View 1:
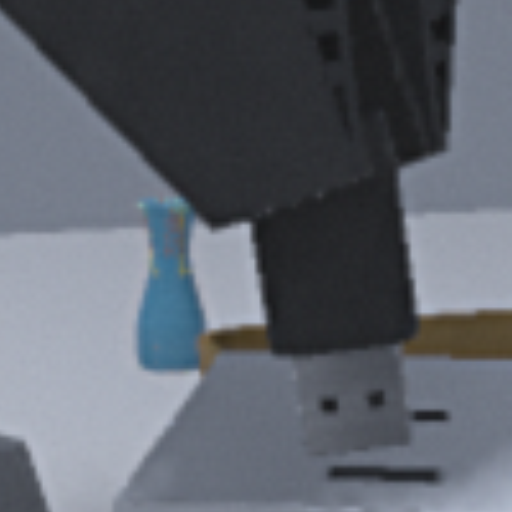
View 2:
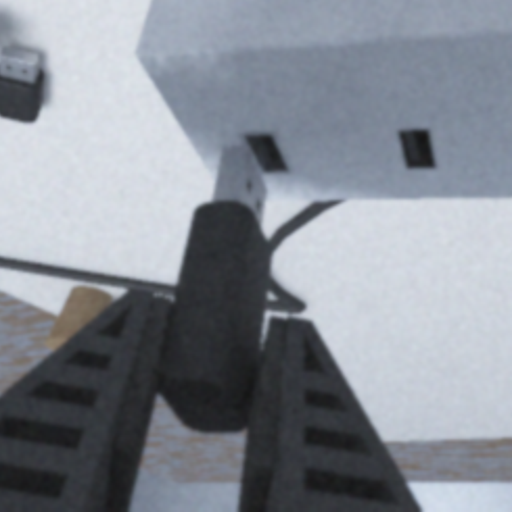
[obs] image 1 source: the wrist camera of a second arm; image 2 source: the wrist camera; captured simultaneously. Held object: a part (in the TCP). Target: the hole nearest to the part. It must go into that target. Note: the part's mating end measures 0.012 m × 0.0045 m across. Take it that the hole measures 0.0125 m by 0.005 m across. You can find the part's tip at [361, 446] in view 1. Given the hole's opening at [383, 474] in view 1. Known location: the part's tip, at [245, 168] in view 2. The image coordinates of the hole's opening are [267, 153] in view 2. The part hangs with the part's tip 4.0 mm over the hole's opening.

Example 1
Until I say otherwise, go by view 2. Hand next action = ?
Swing the part's tail end 9.5° away from the viewer, pivoting on its tip. Shift the part 3 mm to the right and 1 mm away from the viewer. Then guide it straight in.

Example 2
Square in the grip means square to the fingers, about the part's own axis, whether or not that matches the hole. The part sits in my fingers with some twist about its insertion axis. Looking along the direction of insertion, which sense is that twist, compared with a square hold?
Counterclockwise

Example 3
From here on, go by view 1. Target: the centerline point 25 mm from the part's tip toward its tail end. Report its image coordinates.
[328, 231]

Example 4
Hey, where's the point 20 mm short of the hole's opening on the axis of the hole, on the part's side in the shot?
[385, 305]

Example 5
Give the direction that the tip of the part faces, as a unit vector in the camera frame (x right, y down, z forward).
[0.16, 0.97, 0.18]

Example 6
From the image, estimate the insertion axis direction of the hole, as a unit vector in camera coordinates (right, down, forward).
[0.01, 0.97, 0.25]

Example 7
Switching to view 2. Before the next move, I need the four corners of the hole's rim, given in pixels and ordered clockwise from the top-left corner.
[243, 135], [272, 134], [289, 171], [263, 172]

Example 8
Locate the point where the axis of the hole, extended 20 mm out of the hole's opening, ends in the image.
[250, 269]

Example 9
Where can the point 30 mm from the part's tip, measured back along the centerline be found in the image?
[213, 348]

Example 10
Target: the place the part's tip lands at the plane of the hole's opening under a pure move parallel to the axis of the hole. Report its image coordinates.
[249, 147]

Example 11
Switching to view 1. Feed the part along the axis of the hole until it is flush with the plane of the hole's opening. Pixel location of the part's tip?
[360, 480]

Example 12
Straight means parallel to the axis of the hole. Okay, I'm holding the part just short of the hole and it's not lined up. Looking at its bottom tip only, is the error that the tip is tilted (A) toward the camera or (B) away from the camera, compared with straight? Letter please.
A

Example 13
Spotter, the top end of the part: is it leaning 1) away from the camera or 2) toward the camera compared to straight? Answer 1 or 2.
1

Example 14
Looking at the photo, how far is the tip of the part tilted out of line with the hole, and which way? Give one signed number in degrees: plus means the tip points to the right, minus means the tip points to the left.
8.9°

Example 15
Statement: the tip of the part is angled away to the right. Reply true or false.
true
